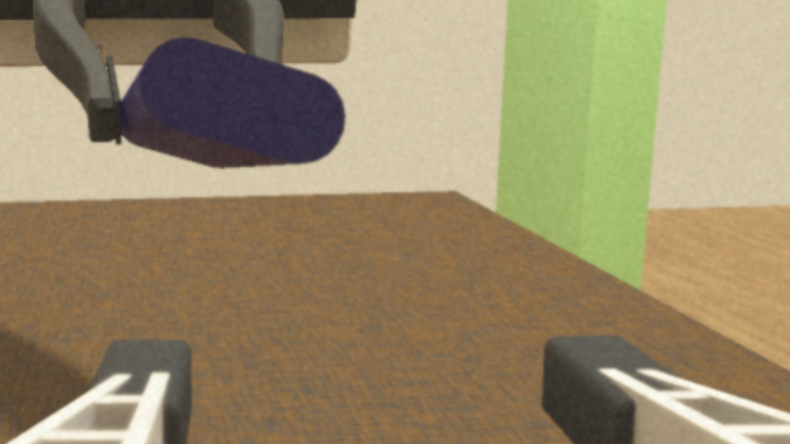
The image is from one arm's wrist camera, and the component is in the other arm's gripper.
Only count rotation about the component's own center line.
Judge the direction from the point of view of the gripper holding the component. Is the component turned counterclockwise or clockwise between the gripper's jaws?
Counterclockwise
